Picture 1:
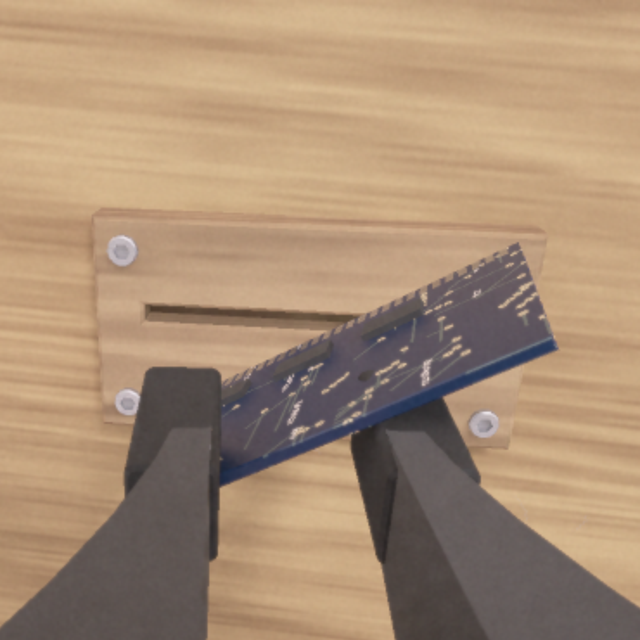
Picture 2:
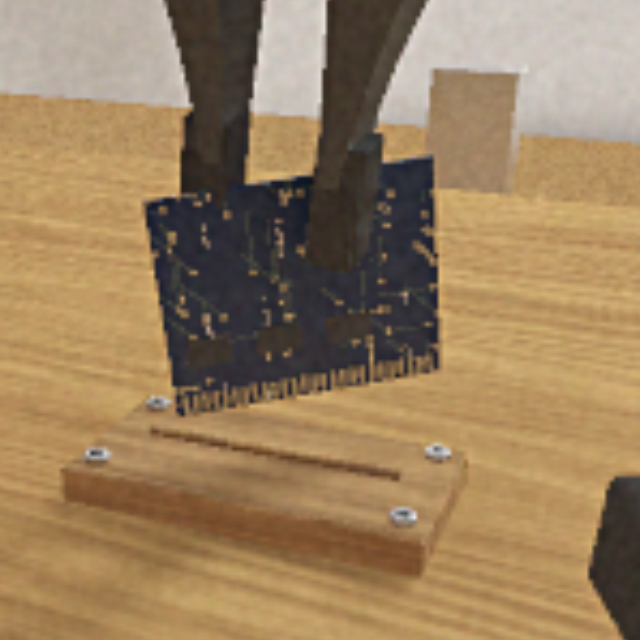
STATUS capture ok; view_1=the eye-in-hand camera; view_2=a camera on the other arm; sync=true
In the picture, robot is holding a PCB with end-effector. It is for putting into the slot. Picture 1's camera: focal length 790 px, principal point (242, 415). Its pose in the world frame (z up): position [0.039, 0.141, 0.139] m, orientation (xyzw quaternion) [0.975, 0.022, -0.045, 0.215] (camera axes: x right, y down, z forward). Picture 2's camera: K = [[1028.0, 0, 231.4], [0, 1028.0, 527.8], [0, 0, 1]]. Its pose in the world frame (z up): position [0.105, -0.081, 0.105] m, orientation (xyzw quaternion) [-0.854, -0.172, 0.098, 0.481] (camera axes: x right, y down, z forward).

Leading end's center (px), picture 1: (349, 326)
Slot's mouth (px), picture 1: (302, 322)
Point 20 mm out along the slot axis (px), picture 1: (298, 363)
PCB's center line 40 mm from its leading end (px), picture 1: (308, 437)
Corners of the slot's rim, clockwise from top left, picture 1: (143, 305), (467, 322), (465, 339), (143, 322)
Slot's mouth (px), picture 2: (267, 451)
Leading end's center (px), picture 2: (310, 392)
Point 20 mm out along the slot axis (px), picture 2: (269, 361)
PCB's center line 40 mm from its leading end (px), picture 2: (290, 189)
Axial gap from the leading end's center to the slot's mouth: 13 mm
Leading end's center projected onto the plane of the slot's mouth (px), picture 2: (307, 450)
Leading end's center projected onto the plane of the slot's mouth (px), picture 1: (347, 302)
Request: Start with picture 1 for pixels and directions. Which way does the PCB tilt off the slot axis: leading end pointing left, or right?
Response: Right
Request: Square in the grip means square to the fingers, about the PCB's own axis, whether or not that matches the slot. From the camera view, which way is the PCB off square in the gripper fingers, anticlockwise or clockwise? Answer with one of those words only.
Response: anticlockwise
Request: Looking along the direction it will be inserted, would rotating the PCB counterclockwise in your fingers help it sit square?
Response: No
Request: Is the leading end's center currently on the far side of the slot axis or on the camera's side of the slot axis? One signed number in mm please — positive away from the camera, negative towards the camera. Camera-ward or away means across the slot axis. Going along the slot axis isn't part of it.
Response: -3
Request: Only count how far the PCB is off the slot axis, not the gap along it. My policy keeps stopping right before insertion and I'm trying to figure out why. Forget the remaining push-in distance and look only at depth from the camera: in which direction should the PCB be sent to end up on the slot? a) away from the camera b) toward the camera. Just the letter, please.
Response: a
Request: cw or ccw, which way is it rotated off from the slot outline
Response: ccw
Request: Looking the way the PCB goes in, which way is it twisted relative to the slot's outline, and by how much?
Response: Counterclockwise, 32°
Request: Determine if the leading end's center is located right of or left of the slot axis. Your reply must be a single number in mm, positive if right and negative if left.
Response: 8
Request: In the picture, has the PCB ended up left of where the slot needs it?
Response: No
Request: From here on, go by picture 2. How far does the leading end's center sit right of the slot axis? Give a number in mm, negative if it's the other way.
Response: 8
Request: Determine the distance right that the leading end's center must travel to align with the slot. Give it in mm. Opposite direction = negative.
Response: -8
